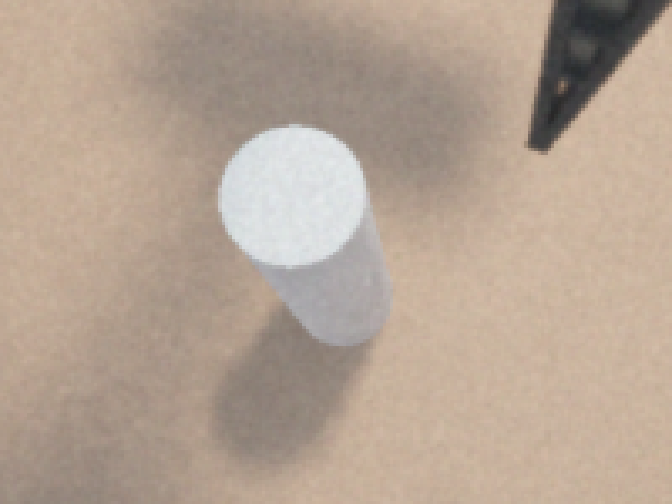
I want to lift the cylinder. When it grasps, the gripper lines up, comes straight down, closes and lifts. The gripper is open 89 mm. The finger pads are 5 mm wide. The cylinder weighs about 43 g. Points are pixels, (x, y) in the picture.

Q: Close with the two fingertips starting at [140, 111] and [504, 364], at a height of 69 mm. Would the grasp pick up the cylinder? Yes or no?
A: Yes
